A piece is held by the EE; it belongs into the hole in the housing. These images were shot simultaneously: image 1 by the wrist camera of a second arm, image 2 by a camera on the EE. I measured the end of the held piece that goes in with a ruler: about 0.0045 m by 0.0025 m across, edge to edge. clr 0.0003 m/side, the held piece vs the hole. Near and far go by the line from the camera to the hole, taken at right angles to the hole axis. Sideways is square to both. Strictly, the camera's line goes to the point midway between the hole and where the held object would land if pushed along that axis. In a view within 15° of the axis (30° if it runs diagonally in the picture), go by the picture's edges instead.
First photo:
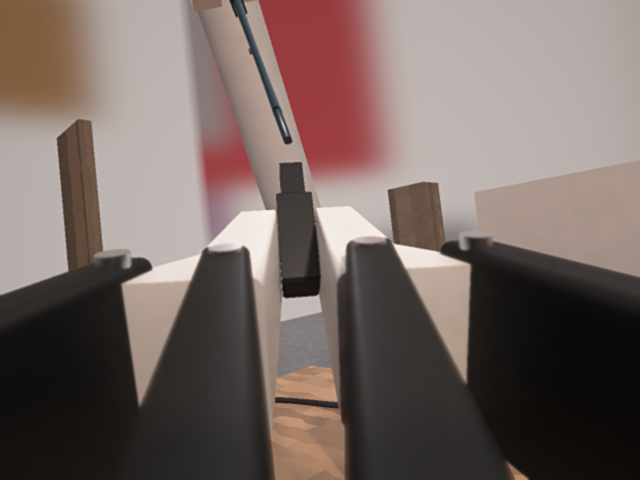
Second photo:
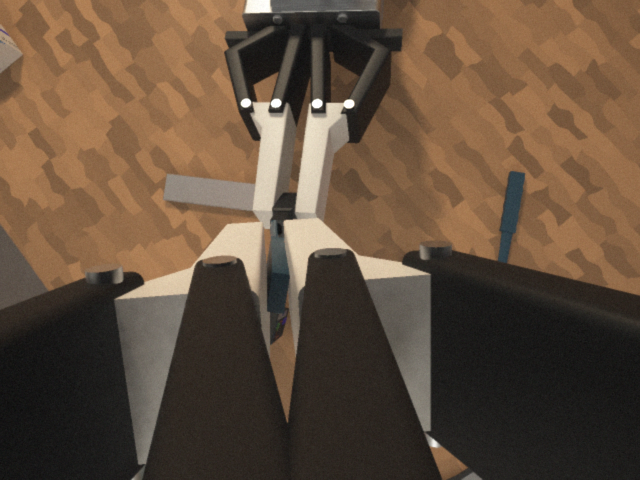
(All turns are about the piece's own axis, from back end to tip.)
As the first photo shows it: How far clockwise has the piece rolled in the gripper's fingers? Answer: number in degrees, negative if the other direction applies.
-12.6
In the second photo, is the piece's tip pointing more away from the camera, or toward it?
away
